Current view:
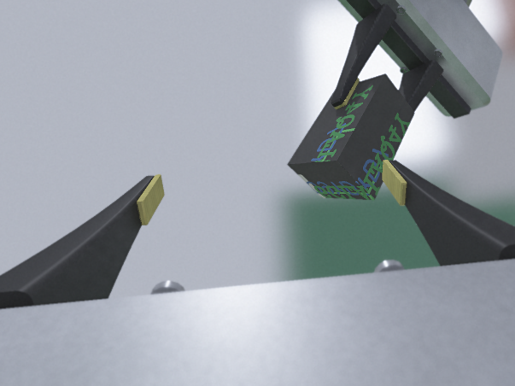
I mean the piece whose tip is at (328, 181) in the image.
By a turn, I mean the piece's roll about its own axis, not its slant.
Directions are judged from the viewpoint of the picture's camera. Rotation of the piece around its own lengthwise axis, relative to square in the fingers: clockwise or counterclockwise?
clockwise
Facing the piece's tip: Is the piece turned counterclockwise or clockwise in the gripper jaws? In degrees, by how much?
clockwise, 8°
